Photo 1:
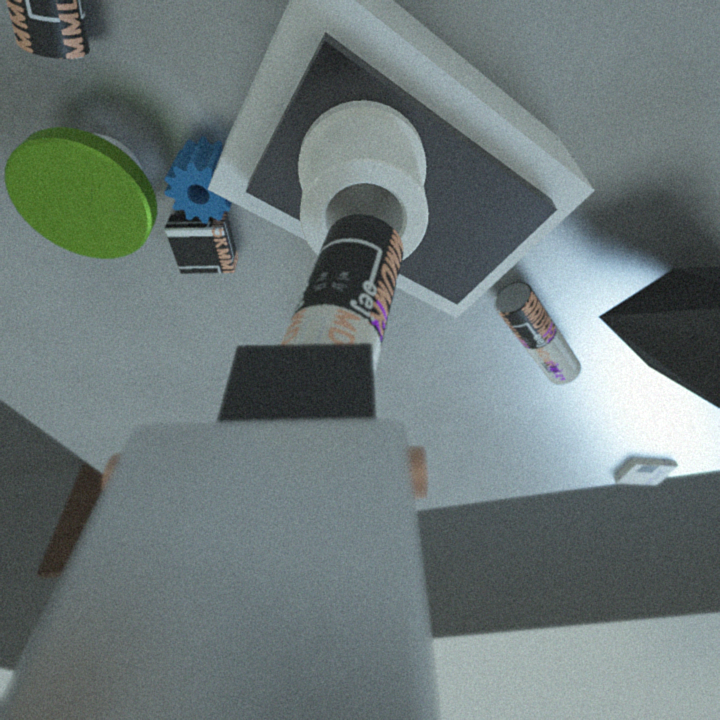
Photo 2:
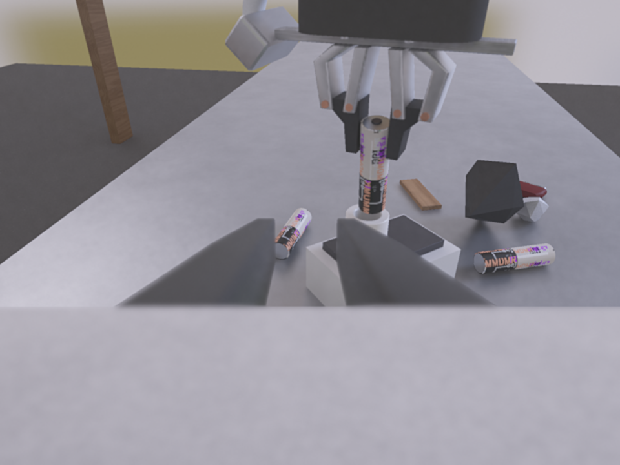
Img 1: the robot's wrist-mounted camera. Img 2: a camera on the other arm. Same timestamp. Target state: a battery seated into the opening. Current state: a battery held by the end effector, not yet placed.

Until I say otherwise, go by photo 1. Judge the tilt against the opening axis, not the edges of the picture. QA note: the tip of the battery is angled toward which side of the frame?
Right
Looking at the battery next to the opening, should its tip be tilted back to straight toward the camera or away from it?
Its tip should be tilted back away from the camera.
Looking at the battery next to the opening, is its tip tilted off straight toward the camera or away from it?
Its tip is tilted off toward the camera.
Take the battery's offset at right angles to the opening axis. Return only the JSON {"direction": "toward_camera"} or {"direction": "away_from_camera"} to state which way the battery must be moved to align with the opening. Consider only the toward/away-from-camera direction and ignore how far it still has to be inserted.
{"direction": "toward_camera"}
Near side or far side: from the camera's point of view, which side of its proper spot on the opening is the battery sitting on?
Far side
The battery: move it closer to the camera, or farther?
Closer
